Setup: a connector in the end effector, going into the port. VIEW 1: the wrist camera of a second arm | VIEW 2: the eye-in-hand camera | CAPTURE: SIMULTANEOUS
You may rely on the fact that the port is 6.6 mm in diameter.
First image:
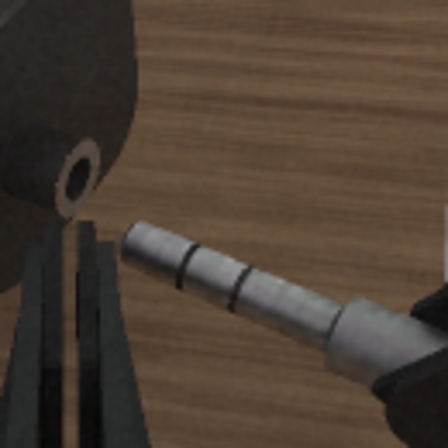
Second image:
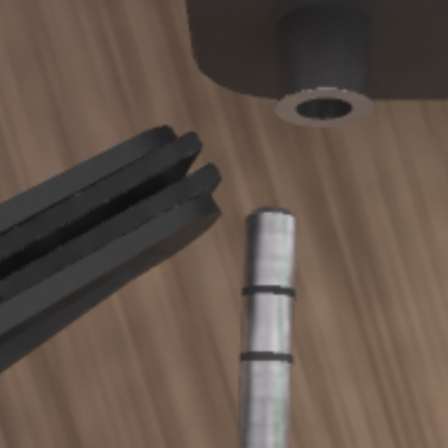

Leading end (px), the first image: (127, 241)
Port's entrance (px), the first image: (78, 179)
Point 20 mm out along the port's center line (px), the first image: (208, 226)
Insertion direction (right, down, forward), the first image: [-0.84, -0.35, 0.40]
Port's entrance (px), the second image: (324, 108)
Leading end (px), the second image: (271, 211)
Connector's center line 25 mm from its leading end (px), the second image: (263, 428)
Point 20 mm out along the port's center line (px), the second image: (323, 285)
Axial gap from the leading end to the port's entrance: 0.0113 m
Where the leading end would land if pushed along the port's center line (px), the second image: (271, 112)
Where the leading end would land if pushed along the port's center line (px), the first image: (55, 213)

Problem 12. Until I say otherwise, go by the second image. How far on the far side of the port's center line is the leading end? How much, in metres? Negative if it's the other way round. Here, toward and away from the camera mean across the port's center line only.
0.0008

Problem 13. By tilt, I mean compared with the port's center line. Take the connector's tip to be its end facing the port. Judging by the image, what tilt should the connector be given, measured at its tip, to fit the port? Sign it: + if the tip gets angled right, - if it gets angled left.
-2°

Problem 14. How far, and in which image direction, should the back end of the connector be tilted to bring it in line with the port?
2° to the right

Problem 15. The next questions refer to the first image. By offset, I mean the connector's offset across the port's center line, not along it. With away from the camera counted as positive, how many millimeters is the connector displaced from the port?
-2.8 mm

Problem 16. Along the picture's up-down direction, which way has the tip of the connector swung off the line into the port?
Upward

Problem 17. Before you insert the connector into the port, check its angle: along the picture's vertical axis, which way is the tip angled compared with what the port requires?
Up
